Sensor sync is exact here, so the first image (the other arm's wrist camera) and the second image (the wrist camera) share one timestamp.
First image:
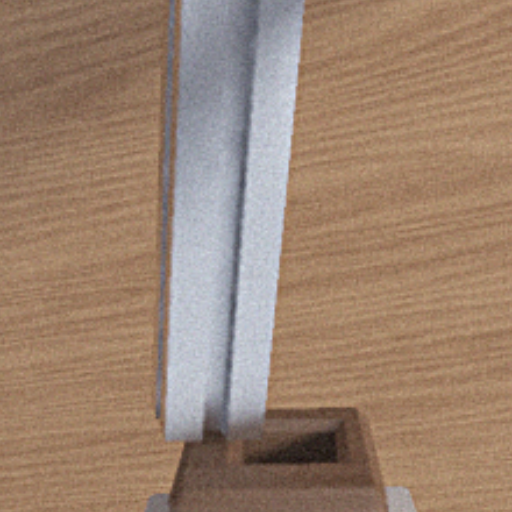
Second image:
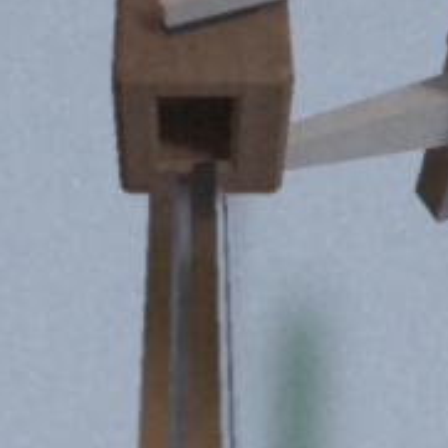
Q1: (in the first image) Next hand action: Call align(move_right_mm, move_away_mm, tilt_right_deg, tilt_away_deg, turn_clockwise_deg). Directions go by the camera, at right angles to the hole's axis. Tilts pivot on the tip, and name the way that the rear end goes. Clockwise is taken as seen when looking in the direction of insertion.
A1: align(13.2, -1.2, -7, 0, 16)
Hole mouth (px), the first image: (288, 440)
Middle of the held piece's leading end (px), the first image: (204, 422)
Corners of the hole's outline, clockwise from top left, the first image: (241, 423), (334, 422), (339, 458), (236, 460)
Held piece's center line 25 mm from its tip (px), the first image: (214, 262)
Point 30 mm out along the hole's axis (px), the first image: (285, 246)
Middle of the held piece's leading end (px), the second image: (192, 195)
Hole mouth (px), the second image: (194, 135)
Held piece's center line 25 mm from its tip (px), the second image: (192, 270)
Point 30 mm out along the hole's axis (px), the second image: (195, 240)
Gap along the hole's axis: 3.0 mm
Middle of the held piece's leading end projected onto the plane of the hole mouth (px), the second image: (192, 186)
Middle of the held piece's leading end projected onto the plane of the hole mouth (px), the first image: (205, 440)

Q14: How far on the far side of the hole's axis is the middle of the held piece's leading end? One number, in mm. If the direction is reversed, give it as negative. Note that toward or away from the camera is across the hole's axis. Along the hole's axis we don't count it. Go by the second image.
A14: 13.3

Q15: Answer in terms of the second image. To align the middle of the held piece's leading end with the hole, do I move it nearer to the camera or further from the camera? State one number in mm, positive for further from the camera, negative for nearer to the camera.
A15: -13.3

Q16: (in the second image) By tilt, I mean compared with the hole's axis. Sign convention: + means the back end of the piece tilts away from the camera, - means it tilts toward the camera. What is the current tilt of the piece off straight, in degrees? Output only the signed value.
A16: -7

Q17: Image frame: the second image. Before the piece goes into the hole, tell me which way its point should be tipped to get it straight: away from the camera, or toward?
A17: Toward
